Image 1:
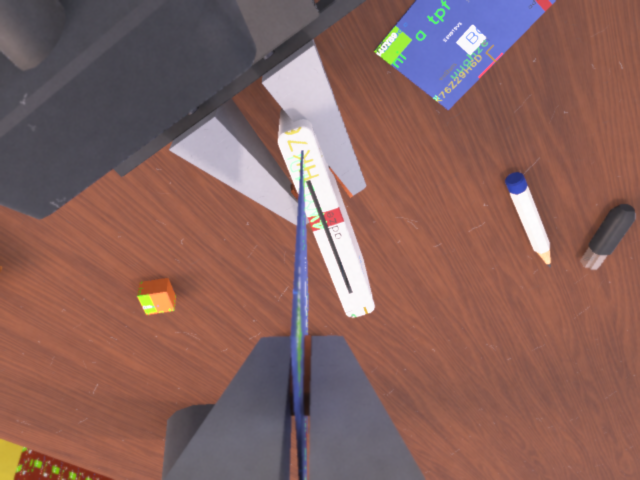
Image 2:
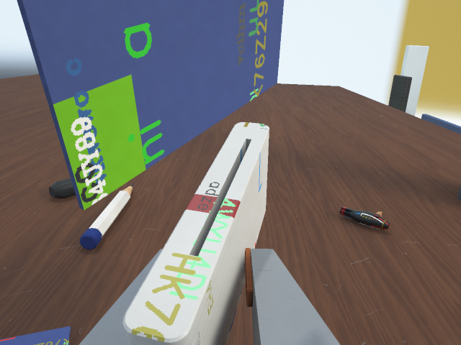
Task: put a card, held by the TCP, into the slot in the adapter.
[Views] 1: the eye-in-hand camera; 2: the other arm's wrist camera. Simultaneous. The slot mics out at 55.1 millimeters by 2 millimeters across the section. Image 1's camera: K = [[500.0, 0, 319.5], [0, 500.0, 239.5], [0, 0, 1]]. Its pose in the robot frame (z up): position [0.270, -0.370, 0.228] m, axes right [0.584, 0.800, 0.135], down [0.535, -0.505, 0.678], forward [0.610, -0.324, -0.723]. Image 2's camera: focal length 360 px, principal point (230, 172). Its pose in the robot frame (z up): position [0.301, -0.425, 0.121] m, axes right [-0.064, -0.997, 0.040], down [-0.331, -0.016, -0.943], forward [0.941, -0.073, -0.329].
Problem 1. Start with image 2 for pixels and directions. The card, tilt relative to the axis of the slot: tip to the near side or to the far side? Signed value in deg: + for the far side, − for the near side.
1
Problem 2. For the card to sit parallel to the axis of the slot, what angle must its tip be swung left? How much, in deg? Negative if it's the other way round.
-1
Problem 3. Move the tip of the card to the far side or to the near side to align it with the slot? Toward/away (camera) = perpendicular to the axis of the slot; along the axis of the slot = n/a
Far side
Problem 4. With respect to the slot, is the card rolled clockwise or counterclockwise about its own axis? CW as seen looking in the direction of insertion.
Clockwise
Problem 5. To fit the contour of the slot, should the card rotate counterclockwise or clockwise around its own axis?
Counterclockwise
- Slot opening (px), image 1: (330, 240)
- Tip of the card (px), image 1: (304, 228)
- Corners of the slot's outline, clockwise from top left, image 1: (305, 182), (310, 180), (353, 292), (348, 293)
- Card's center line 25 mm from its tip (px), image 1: (303, 270)
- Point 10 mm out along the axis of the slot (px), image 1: (332, 253)
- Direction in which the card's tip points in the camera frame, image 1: [-0.02, -0.49, 0.87]
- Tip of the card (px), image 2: (206, 128)
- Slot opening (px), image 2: (227, 184)
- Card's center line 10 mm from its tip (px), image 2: (204, 74)
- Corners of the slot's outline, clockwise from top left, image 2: (245, 139), (251, 139), (198, 255), (189, 253)
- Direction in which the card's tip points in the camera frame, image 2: [-0.01, 0.82, 0.57]
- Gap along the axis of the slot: 29.0 mm
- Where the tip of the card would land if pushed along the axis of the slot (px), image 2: (213, 244)
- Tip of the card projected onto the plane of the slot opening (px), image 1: (303, 192)
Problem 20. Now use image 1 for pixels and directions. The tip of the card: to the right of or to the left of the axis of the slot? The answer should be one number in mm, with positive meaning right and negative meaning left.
-8.9
